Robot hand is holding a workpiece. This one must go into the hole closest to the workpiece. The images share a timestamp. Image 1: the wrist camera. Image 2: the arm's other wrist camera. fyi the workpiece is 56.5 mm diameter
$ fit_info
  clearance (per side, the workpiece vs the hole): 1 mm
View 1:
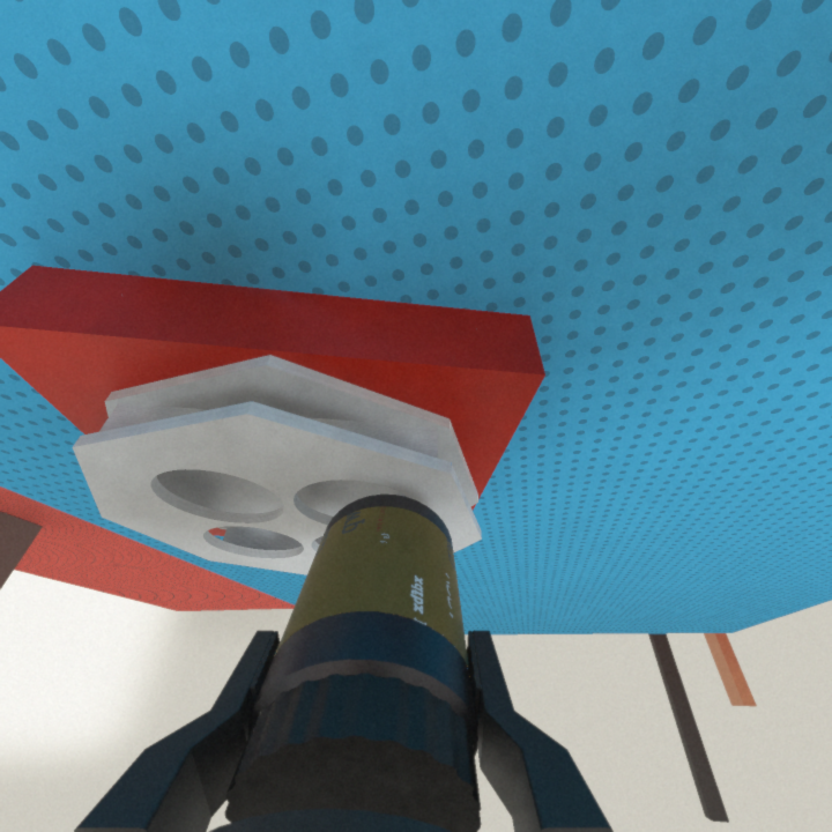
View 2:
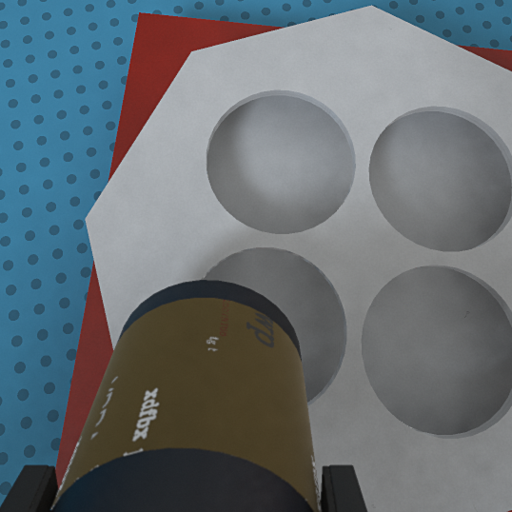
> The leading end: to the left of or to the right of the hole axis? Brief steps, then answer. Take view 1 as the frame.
Leading end at [388, 548], hole at [355, 508]
Gap along the axis ≈ 21.6 mm
Pushed straight in, it lands at [391, 502]
Its miss has a component of 35.6 px right
Scale that way ≈ 2.09 px/mm
Offset = 35.6 / 2.09 = 17.0 mm
So: right
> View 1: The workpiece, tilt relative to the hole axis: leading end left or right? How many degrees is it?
4° right
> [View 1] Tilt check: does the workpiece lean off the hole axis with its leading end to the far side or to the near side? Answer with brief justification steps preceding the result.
If it were straight, the workpiece would be seen about 72° from end-on
It's seen about 38° from end-on
Its rear end leans 72 - 38 = 34° to the near side, so its leading end points to the far side
So: far side
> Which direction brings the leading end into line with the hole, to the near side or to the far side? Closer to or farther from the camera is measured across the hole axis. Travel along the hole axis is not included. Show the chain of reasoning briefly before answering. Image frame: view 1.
Leading end at [388, 548], hole at [355, 508]
Gap along the axis ≈ 21.6 mm
Pushed straight in, it lands at [391, 502]
Its miss has a component of 8.4 px to the near side
Scale that way ≈ 0.86 px/mm
Offset = 8.4 / 0.86 = 9.8 mm
So: far side
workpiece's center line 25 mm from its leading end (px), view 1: [382, 592]
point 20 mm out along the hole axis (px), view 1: [349, 549]
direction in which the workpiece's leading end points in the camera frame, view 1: [0.00, -0.32, 0.95]
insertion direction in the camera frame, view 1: [0.02, -0.80, 0.60]
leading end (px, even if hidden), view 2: [209, 355]
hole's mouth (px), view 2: [265, 329]
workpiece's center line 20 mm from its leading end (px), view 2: [203, 404]
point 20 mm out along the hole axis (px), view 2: [268, 331]
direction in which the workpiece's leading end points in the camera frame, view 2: [0.00, -0.32, 0.95]
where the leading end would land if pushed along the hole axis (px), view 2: [213, 350]
